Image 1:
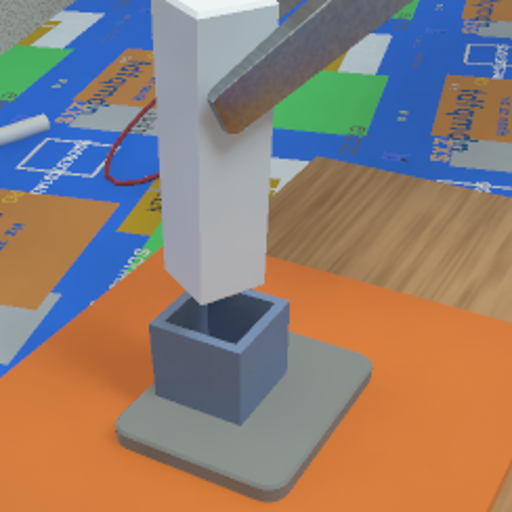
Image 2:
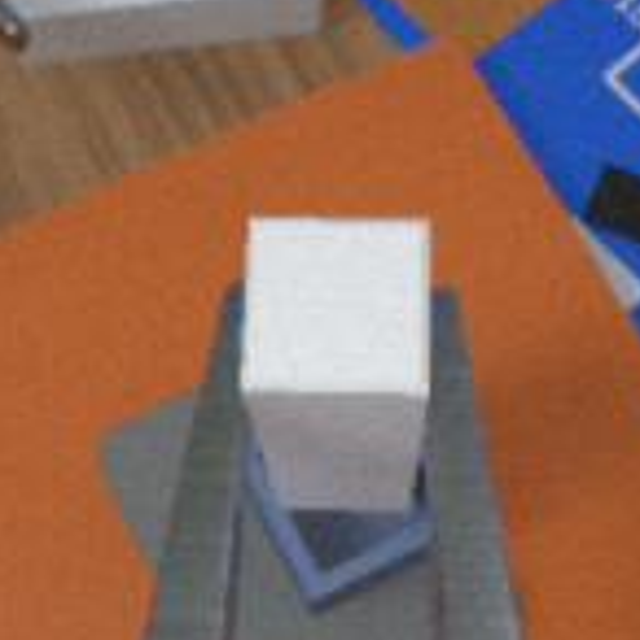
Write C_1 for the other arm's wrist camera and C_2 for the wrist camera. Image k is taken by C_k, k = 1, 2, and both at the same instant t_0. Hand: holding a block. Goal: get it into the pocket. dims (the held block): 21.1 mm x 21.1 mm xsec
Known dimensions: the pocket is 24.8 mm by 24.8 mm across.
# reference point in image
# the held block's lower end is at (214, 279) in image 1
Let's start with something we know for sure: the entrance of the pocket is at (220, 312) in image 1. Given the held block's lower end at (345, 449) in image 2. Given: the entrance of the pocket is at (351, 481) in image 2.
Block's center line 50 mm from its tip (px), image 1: (214, 102)
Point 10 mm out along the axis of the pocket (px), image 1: (219, 283)
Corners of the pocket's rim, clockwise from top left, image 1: (164, 321), (206, 282), (275, 303), (235, 344)
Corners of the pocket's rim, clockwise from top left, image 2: (255, 451), (380, 390), (447, 511), (320, 575)
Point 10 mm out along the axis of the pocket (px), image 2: (353, 469)
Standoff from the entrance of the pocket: 12.8 mm
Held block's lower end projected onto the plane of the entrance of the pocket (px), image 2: (343, 466)
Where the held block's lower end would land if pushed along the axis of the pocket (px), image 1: (215, 317)

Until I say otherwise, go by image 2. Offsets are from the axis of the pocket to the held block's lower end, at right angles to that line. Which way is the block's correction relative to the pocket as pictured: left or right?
Right

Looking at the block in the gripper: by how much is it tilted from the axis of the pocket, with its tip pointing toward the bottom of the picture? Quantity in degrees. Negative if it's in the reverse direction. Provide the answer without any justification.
0

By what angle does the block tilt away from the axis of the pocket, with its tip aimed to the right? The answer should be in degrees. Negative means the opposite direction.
2

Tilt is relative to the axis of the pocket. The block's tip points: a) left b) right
b

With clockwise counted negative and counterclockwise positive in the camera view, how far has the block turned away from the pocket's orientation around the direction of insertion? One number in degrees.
-29°

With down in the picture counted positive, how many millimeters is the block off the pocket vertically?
-2.7 mm

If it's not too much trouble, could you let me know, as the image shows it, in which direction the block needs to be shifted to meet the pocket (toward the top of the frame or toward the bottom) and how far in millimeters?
Toward the bottom of the frame, 2.7 mm
